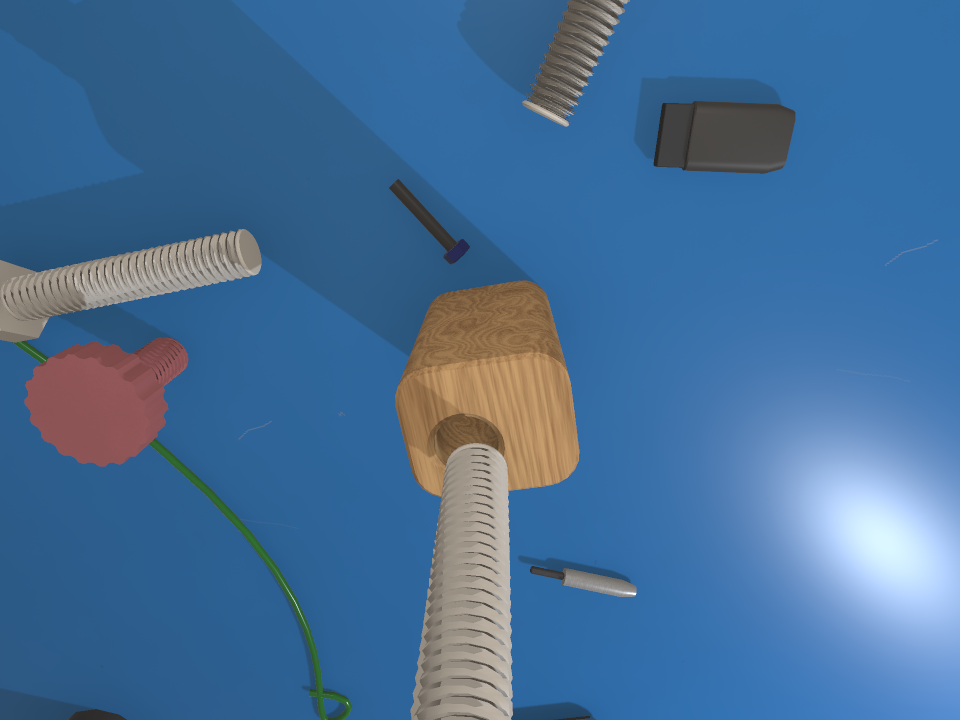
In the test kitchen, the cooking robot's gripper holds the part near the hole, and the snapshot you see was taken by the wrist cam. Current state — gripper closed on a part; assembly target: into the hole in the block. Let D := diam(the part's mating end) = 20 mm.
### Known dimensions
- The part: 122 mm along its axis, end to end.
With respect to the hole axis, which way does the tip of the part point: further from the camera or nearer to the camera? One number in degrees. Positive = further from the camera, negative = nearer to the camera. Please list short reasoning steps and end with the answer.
If it were straight, the part would be seen about 32° from end-on
It's seen about 36° from end-on
Its tail end leans 36 - 32 = 4° further from the camera, so its tip points nearer to the camera
Answer: -4

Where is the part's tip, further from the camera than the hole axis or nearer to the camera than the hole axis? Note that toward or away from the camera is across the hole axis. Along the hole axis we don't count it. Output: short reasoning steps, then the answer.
Tip at (476, 467), hole at (465, 448)
Gap along the axis ≈ 5.9 mm
Pushed straight in, it lands at (477, 457)
Its miss has a component of 8.4 px further from the camera
Scale that way ≈ 2.69 px/mm
Offset = 8.4 / 2.69 = 3.1 mm
Answer: Further
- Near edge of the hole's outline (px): (468, 419)
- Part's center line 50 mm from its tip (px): (469, 593)
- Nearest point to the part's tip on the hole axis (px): (464, 457)
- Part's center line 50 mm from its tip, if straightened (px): (468, 581)
